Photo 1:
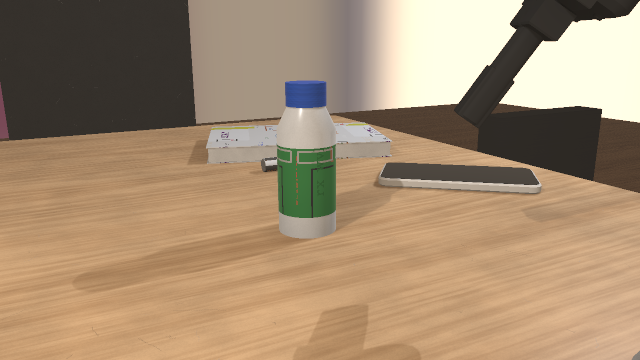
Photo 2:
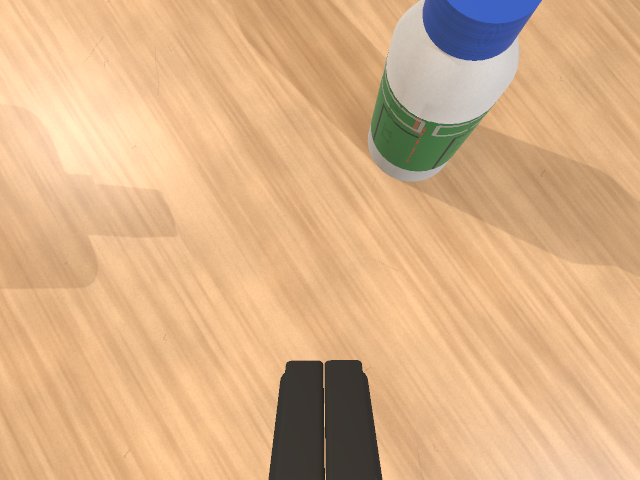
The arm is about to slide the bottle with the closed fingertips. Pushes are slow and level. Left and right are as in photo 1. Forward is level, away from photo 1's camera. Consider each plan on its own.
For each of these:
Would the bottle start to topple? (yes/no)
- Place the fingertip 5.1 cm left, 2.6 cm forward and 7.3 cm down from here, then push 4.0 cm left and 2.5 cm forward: no
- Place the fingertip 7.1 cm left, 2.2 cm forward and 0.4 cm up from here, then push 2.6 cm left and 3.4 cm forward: yes
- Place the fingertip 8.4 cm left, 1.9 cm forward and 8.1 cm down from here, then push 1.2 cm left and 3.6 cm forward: no
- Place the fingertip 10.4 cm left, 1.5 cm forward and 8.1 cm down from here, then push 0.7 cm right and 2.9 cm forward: no
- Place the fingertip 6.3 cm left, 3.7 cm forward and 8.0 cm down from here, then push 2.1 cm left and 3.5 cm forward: no
